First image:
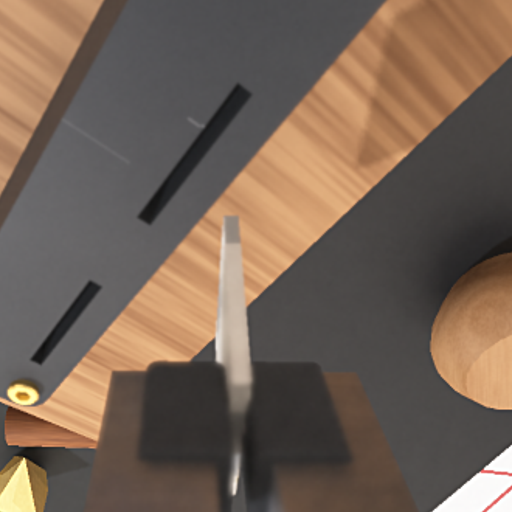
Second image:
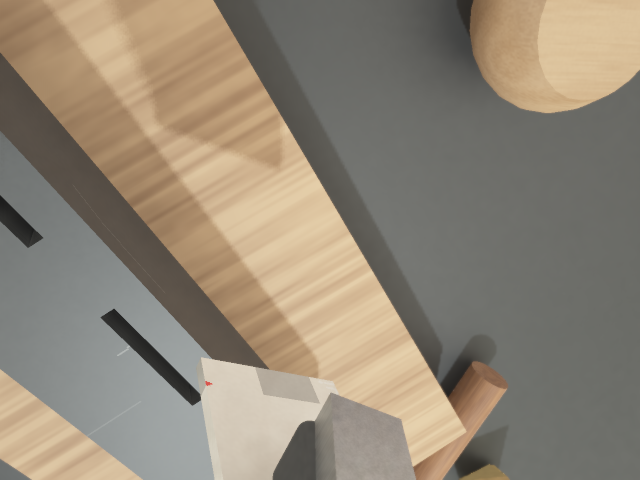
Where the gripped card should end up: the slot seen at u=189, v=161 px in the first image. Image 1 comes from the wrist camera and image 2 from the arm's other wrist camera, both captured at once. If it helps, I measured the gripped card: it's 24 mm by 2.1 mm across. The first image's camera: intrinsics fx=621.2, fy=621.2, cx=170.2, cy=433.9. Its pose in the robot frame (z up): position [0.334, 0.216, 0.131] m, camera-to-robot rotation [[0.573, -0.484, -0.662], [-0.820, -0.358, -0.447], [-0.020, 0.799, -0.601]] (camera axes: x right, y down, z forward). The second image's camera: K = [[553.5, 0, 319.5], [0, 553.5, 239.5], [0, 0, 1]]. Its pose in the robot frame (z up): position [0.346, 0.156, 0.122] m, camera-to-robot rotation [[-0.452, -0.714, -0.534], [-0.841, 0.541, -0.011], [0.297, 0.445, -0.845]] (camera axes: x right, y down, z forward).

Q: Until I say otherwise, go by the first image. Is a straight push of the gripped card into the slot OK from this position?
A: Not yet. Turn the gripped card 36° clockwise, as seen from its rear end. Shift the gripped card 5 mm left and 17 mm towards the camera. Then slide it straight in.
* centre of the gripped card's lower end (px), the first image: (225, 281)
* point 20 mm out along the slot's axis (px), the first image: (189, 247)
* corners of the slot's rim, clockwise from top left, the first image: (237, 82), (252, 94), (150, 225), (136, 217)
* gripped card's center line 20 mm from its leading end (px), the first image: (230, 375)
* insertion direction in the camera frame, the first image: [0.02, -0.80, 0.60]
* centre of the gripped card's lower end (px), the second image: (267, 374)
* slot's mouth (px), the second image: (156, 360)
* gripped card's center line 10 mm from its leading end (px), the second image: (282, 417)
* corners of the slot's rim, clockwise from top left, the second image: (100, 317), (114, 308), (204, 398), (192, 406)
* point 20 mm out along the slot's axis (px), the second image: (162, 454)
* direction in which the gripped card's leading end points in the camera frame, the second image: [-0.30, -0.44, 0.85]
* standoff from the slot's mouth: 7 mm
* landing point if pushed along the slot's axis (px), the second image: (259, 349)
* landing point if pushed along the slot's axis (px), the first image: (224, 255)
